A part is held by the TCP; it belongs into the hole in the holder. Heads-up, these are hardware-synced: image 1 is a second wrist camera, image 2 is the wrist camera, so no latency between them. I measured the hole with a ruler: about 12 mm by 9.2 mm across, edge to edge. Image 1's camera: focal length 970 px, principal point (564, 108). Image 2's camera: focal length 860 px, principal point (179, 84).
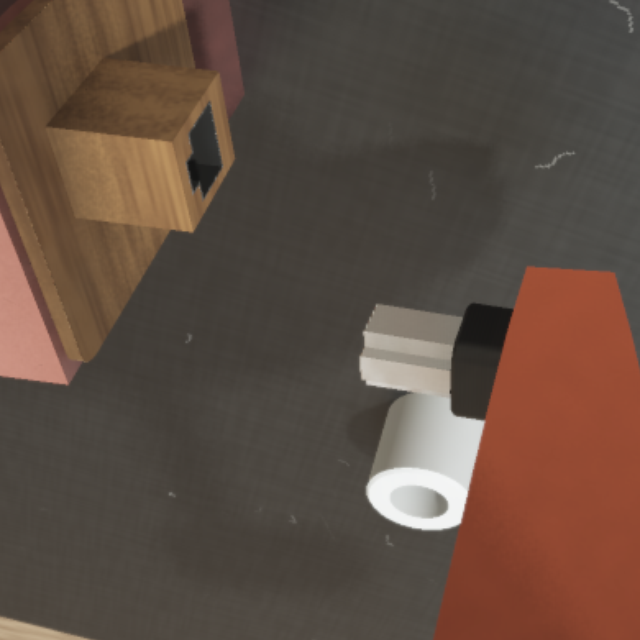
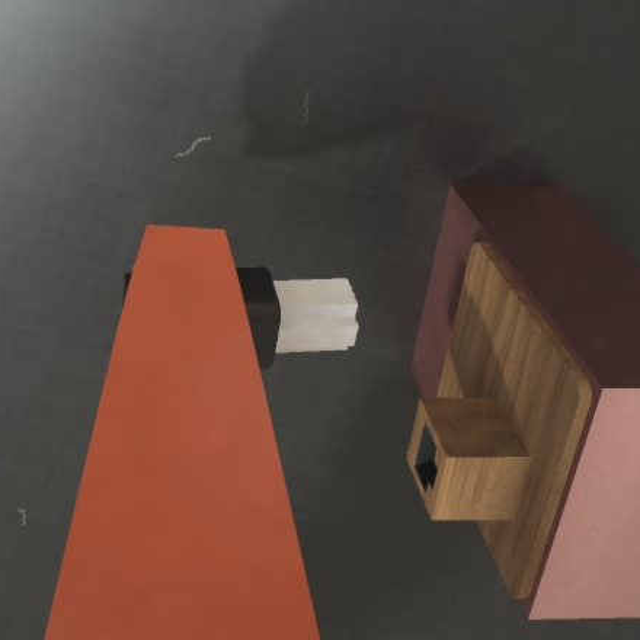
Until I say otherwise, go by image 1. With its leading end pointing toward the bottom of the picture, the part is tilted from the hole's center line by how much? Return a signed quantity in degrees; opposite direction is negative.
-2

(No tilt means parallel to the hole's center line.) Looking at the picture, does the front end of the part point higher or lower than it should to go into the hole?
higher

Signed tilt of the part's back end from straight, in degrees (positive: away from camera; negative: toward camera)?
-3°

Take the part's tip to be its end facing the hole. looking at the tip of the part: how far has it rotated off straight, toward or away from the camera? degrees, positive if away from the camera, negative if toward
+3°

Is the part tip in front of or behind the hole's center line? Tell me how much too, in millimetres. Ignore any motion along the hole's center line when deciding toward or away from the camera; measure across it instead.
Behind, 26.4 mm

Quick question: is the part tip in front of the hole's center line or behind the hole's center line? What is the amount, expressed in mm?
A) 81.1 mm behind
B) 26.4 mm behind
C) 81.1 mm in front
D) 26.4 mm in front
B

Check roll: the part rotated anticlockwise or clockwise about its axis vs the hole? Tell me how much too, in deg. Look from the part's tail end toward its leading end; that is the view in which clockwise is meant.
Clockwise, 8°
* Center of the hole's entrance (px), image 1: (206, 151)
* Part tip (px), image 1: (370, 343)
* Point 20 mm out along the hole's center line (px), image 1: (343, 167)
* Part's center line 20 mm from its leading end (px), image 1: (490, 363)
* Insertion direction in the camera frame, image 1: [-0.99, -0.12, 0.04]
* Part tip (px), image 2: (348, 313)
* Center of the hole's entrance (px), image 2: (425, 457)
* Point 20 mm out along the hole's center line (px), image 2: (331, 457)
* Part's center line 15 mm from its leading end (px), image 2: (269, 317)
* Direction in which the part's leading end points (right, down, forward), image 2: [0.99, 0.00, 0.14]
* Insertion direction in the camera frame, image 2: [0.99, 0.04, 0.10]
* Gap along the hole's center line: 22.4 mm
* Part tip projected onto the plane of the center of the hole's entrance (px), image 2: (463, 315)
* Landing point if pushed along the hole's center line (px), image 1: (237, 327)

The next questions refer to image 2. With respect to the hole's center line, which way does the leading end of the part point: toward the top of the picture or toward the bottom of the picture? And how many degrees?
Up, 3°

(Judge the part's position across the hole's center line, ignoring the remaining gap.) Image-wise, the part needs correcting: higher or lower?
Lower

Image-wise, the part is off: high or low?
High
